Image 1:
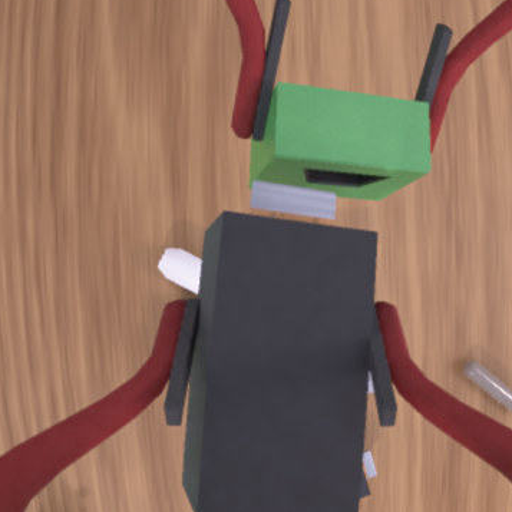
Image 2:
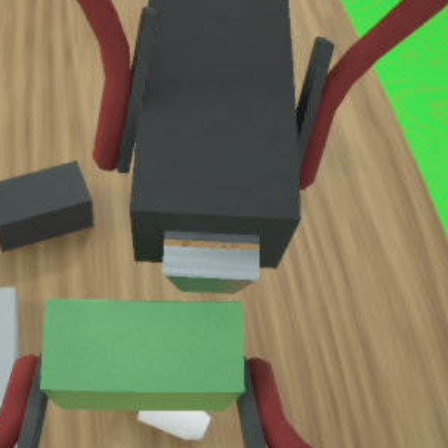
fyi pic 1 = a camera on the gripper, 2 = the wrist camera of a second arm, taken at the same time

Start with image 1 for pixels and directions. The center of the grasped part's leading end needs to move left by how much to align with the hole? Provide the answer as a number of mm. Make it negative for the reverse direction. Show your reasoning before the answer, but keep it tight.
Leading end at (289, 191), hole at (340, 179)
Gap along the axis ≈ 4.9 mm
Pushed straight in, it lands at (289, 168)
Its miss has a component of 50.8 px left
Scale that way ≈ 4.66 px/mm
Offset = 50.8 / 4.66 = 10.9 mm
Answer: -10.9
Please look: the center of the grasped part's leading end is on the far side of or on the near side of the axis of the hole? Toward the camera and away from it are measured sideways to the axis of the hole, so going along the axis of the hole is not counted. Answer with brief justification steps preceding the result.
Image 1: leading end at (289, 191), hole at (340, 179)
Image 2: leading end at (209, 285), hole at (140, 316)
Let g be the gap along the axis, d the offset away from image 1's camera, and s the offset to the right in image 1
s ≈ -10.9 mm
In image 1 it looks 2.6 mm out along the axis: 0.97 g + 0.26 d + 0.01 s = 2.6
In image 2 it looks 5.8 mm out along the axis: 0.97 g - 0.24 d + 0.07 s = 5.8
Solving: g = 4.9 mm, d = -7.7 mm
Answer: Near side
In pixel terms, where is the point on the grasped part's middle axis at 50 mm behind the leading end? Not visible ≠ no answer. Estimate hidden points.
(268, 436)
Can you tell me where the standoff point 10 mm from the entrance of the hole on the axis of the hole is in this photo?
(339, 223)
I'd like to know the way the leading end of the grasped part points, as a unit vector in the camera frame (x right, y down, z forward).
[0.07, -0.95, 0.30]
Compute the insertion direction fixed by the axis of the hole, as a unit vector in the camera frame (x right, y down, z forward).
[0.02, -0.96, 0.29]
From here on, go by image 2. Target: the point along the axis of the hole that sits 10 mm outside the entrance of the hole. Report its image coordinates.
(141, 266)
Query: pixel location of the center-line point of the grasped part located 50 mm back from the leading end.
(214, 66)
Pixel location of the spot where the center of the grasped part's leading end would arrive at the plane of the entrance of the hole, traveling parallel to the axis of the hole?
(209, 311)
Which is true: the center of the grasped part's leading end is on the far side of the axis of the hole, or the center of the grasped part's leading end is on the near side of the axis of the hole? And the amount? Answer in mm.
Near side, 3.7 mm
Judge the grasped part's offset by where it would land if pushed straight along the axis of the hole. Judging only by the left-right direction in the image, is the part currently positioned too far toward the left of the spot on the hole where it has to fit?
No
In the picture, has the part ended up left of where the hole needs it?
No
